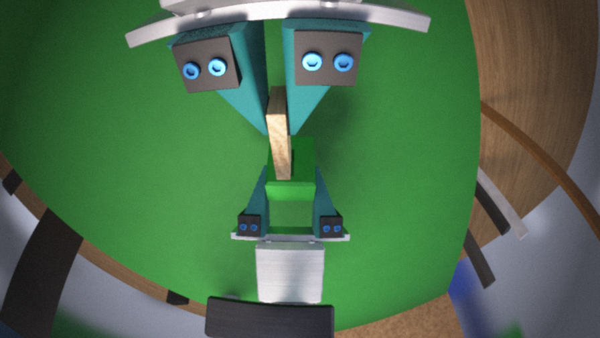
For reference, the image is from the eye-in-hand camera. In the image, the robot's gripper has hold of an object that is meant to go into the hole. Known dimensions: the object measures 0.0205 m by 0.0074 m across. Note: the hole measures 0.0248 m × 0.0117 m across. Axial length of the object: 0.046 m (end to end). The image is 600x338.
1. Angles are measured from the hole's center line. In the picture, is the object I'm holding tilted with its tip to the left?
No

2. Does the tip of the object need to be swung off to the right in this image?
No.

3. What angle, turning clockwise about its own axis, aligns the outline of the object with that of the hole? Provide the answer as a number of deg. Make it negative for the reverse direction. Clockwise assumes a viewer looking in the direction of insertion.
0.0

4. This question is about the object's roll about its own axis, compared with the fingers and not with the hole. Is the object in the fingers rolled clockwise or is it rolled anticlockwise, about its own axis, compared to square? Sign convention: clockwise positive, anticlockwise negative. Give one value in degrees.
0.0

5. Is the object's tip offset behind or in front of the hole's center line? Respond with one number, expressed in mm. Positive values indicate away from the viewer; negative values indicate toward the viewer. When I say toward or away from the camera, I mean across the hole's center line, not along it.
-23

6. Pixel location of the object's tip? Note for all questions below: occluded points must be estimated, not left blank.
(284,164)

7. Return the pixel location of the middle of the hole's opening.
(286,162)

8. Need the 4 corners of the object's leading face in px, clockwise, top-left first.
(278,150), (291,150), (290,179), (276,179)

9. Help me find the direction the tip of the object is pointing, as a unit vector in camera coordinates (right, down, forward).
[0.01, 0.57, 0.82]

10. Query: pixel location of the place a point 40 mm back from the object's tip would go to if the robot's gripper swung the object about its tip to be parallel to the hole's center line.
(282,110)

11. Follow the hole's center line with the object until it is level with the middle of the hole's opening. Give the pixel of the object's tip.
(285,189)

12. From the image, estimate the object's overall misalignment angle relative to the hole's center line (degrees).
2.3°
